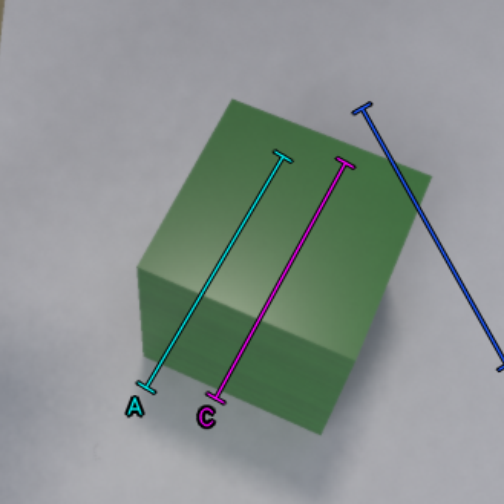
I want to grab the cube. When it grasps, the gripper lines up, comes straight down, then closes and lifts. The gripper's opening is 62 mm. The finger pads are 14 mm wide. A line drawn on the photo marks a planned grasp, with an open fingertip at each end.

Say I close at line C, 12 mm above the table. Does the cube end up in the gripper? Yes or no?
Yes
